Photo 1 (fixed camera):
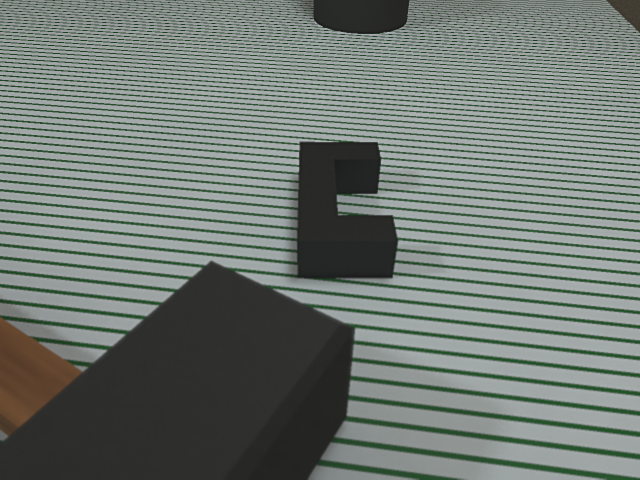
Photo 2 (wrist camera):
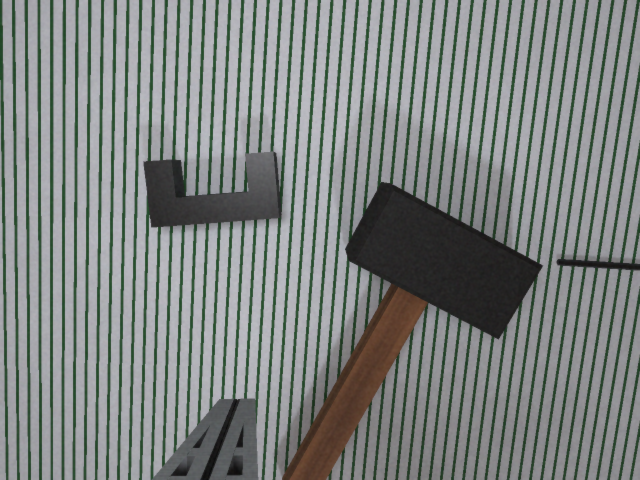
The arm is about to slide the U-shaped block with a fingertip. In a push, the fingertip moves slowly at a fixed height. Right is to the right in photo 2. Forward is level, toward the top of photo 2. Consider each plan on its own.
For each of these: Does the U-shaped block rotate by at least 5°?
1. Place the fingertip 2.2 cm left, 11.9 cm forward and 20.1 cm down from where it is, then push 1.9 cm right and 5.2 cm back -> Yes.
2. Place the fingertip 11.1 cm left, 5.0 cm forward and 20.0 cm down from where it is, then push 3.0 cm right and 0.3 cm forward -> No.
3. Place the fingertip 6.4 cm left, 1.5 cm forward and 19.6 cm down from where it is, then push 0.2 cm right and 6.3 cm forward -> Yes.
